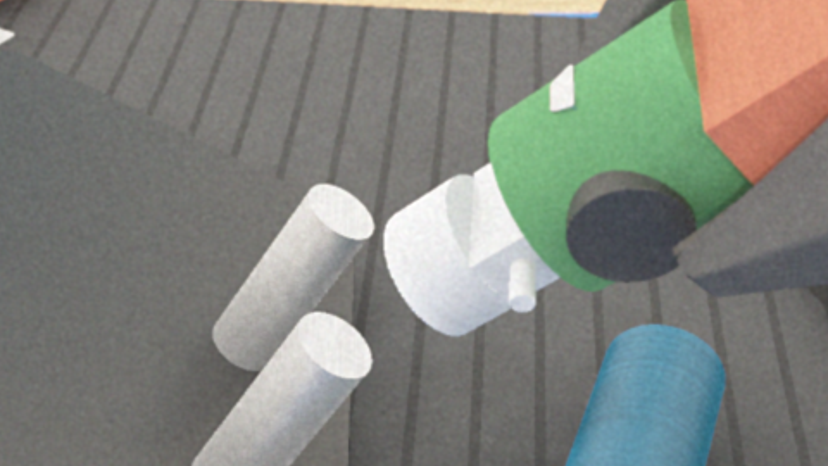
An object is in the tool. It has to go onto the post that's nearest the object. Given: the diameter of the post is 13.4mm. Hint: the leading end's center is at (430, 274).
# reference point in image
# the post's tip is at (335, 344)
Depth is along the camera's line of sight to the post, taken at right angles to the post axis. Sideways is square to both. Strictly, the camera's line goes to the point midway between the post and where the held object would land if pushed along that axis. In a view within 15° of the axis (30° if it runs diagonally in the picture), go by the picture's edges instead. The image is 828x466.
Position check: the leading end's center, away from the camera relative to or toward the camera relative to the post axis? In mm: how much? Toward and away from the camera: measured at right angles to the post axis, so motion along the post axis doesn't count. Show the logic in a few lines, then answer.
Leading end at (430, 274), post at (335, 344)
Gap along the axis ≈ 23.3 mm
Pushed straight on, it lands at (349, 373)
Its miss has a component of 13.4 px toward the camera
Scale that way ≈ 3.81 px/mm
Offset = 13.4 / 3.81 = 3.5 mm
=> Toward, 3.5 mm
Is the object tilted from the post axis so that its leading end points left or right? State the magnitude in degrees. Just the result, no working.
Left, 17 degrees
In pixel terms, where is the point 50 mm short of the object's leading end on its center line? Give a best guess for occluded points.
(725, 98)
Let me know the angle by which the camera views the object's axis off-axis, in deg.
60 degrees
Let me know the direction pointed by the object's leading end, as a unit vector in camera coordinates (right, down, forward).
[-0.73, 0.43, 0.52]
